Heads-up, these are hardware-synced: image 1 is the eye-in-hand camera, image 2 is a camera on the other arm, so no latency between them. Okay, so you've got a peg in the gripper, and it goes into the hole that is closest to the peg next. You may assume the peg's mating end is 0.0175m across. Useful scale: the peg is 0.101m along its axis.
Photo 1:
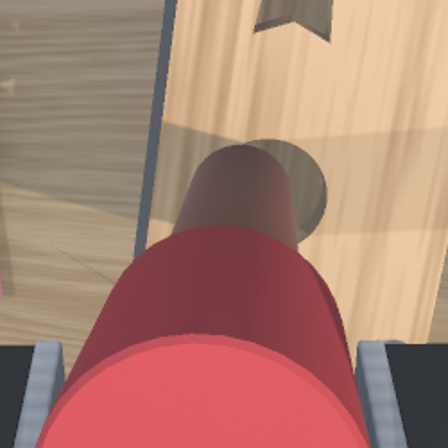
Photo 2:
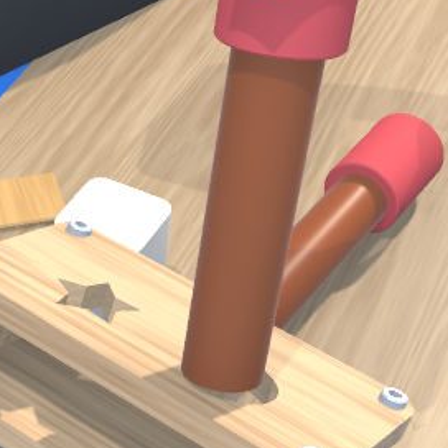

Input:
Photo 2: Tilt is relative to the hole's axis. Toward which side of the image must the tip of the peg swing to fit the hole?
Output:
Left

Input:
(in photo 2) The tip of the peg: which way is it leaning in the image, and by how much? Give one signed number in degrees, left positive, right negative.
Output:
-9.4°

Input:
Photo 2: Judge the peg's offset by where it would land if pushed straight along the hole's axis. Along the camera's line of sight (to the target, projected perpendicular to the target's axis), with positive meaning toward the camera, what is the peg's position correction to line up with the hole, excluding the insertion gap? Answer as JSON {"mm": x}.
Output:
{"mm": -4}

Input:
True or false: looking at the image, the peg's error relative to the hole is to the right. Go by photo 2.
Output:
False
